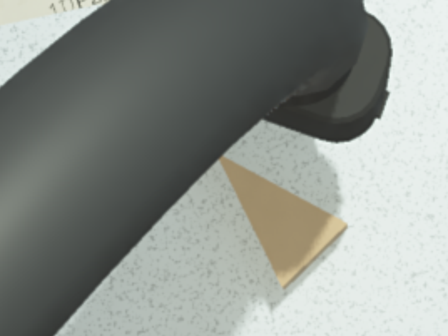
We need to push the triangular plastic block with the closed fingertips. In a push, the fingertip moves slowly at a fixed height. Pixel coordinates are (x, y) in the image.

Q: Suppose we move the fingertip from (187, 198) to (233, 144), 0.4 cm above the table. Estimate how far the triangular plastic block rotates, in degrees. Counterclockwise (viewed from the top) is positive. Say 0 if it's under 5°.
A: -22
